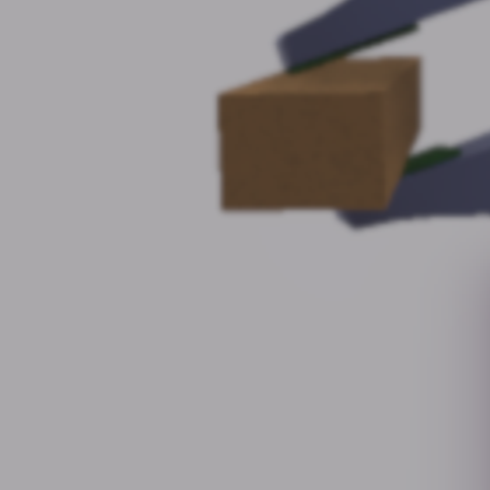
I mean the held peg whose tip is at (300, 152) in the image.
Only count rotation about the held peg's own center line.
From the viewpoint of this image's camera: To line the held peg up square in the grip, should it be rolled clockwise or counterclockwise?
counterclockwise
